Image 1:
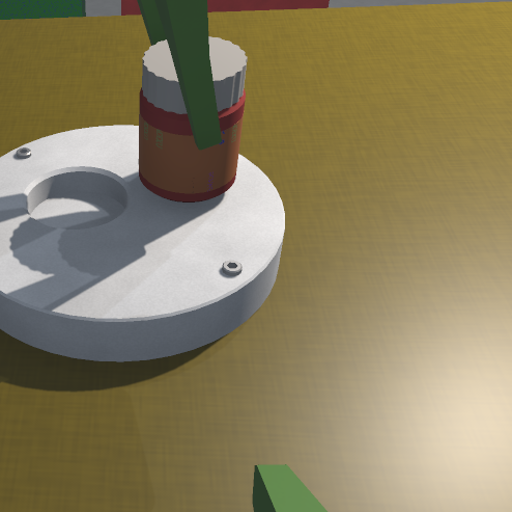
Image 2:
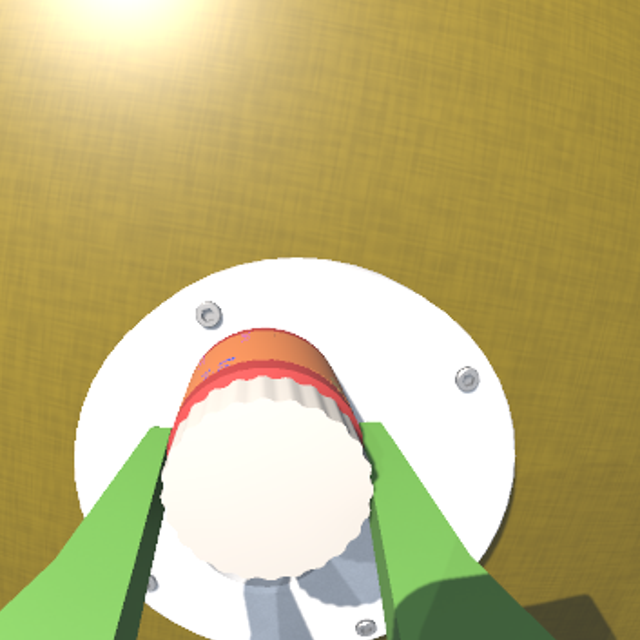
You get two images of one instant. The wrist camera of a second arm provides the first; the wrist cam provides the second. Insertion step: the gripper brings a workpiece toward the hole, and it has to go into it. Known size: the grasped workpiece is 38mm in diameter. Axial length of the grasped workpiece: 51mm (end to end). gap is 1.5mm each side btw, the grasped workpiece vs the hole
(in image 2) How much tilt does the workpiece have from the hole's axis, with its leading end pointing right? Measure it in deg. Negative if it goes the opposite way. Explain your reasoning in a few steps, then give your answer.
Leading end at (263, 398)
50 mm back along its center line: (267, 495)
If it were straight, that would be at (254, 494)
The difference has a component of 12.7 px right
At about 5.94 px/mm, that's 12.7 / 5.94 = 2.1 mm
Its rear end leans asin(2.1 / 50) = 2° that way, so its leading end points left
So: -2

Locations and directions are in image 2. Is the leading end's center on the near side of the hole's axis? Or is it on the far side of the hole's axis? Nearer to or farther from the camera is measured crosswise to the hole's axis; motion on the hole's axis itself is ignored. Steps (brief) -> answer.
Image 2: leading end at (263, 398), hole at (263, 536)
Image 1: leading end at (186, 176), hole at (76, 196)
Let g be the gap along the axis, d the offset away from image 2's camera, and s the offset to the right in image 2
s ≈ -2.4 mm
In image 2 it looks -34.6 mm out along the axis: 0.55 g + 0.83 d + 0.01 s = -34.6
In image 1 it looks 5.0 mm out along the axis: 0.82 g - 0.01 d - 0.57 s = 5.0
Solving: g = 3.9 mm, d = -44.2 mm
So: near side

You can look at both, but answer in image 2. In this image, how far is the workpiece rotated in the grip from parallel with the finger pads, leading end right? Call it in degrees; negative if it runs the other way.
-3
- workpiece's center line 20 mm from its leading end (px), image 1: (189, 133)
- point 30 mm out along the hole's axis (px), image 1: (72, 129)
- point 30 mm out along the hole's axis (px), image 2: (259, 601)
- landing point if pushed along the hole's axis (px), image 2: (264, 393)
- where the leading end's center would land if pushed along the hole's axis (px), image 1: (186, 184)

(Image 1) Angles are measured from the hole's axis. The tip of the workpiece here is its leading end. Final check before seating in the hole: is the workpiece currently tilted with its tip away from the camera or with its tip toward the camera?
It is tilted with its tip 2° away from the camera.
